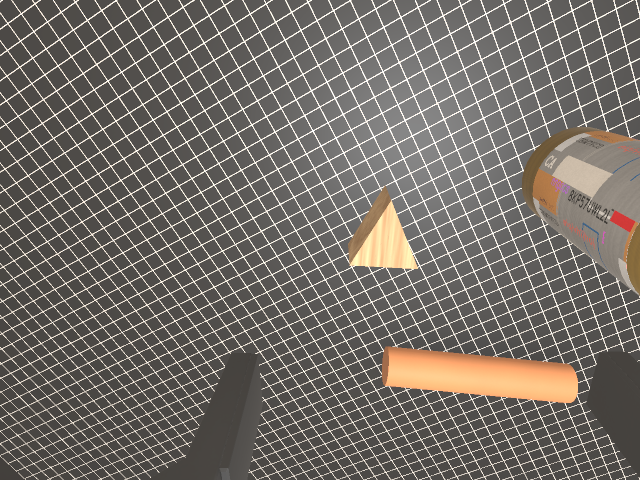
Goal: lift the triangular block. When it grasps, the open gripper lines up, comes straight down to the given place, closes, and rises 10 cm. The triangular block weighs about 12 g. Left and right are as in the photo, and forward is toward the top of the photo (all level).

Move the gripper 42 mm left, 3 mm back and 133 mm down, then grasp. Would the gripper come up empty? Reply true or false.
true

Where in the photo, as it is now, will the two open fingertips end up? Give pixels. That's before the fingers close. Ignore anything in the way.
[223, 224] and [386, 222]

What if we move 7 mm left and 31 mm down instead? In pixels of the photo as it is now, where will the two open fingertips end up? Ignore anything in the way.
[253, 319] and [521, 317]

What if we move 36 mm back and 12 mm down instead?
[271, 438] and [546, 440]
